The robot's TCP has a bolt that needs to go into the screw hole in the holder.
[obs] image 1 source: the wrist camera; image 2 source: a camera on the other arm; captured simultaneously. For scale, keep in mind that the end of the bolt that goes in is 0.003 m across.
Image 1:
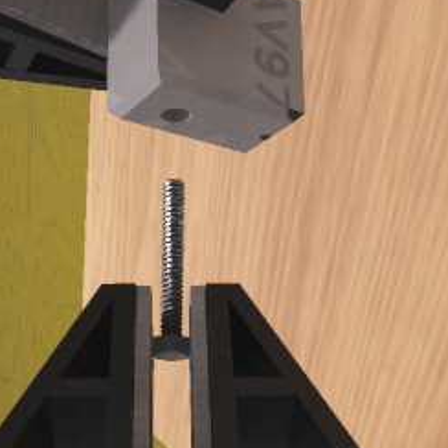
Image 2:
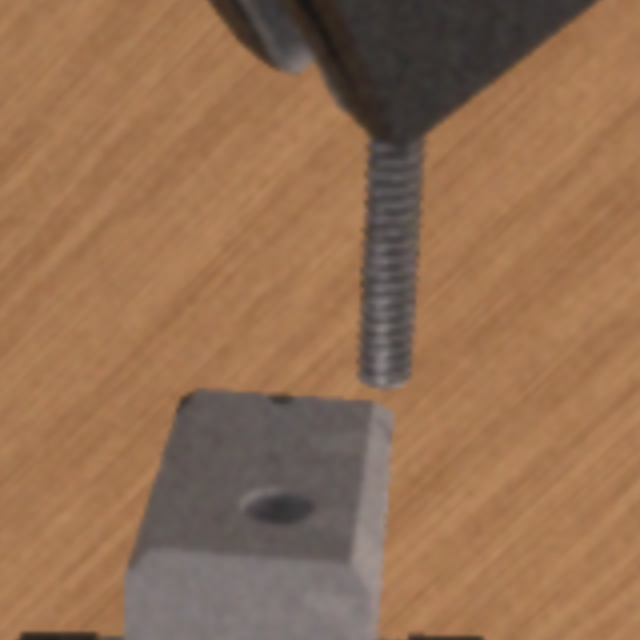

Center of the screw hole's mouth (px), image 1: (175, 116)
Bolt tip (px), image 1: (174, 183)
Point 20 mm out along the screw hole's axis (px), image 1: (177, 267)
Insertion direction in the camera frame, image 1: [-0.01, -0.98, 0.19]
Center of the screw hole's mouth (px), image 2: (277, 506)
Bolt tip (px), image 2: (384, 377)
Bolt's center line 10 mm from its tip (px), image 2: (393, 193)
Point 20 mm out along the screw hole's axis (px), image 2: (291, 131)
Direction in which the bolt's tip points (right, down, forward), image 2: [-0.01, 0.78, 0.62]
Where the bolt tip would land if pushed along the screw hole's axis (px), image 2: (376, 489)
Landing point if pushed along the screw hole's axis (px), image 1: (173, 136)

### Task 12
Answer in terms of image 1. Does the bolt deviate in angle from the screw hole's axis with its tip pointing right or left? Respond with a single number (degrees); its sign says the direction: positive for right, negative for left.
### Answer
1

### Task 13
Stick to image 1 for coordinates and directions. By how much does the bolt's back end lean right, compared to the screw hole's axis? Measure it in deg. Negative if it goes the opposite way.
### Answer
-1

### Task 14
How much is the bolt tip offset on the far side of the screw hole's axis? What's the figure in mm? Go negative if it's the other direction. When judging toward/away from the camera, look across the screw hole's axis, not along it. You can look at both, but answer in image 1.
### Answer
5.8

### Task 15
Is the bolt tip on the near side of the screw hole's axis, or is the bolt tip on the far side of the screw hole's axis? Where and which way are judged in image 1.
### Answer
Far side
